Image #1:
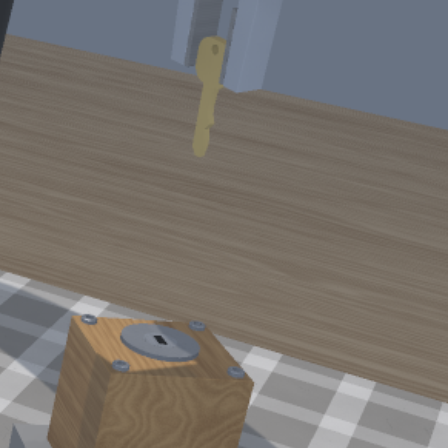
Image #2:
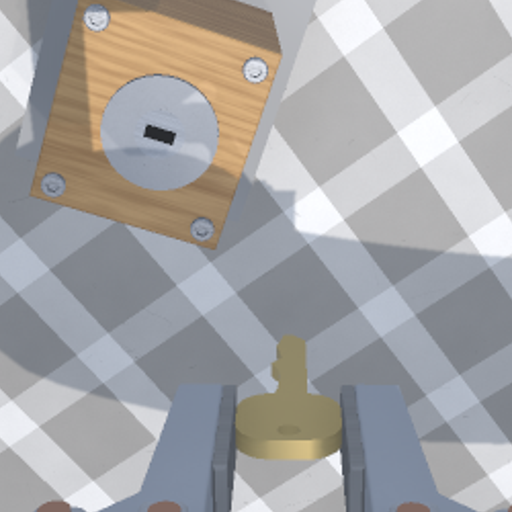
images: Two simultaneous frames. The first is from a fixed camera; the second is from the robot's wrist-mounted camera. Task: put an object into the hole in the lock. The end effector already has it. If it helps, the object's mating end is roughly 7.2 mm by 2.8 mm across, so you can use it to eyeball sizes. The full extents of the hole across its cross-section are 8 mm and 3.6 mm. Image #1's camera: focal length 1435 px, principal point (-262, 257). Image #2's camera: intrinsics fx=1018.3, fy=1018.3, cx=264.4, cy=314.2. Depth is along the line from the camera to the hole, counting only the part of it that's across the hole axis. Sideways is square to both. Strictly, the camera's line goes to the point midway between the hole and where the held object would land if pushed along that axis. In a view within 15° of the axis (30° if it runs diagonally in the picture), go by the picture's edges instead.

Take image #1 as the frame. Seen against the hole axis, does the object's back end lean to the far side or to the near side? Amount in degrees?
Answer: Near side, 7°

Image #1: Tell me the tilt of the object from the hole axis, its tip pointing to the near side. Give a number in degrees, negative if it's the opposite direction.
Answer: -7

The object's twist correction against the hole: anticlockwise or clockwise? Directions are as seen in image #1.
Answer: The twist correction is clockwise.

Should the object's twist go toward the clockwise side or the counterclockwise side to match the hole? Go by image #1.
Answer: clockwise

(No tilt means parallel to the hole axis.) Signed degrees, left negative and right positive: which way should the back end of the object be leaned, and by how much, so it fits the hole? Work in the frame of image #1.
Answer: +2°

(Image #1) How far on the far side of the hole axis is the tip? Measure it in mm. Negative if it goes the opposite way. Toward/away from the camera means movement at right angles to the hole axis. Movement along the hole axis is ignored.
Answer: 39.6

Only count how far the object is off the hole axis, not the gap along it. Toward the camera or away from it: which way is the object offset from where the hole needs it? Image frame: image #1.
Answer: Away

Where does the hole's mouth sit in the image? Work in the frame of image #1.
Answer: (160, 340)

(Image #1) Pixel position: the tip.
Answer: (199, 155)

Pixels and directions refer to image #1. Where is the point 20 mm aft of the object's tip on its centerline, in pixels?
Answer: (207, 109)

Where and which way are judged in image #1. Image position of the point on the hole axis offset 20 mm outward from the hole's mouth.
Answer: (170, 294)

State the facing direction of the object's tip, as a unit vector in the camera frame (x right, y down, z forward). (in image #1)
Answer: [-0.02, 0.88, 0.47]

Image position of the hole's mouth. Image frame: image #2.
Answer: (159, 134)

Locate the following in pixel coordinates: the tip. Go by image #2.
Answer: (288, 341)

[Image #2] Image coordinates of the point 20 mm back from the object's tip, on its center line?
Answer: (288, 379)

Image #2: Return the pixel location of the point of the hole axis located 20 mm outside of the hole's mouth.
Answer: (155, 158)

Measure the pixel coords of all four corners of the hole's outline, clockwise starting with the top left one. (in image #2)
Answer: (146, 123), (176, 133), (172, 145), (143, 136)

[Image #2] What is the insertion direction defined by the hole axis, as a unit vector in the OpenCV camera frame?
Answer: [-0.04, -0.45, 0.89]

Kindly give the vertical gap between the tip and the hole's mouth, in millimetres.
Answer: 66.5 mm

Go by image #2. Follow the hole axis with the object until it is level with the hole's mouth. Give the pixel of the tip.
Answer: (273, 225)

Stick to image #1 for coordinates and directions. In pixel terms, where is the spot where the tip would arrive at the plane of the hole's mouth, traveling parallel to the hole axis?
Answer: (165, 304)

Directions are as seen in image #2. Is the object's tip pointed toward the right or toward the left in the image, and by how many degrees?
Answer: Toward the right, 4°

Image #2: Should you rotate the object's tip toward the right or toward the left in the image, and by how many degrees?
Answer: Toward the left, 4°
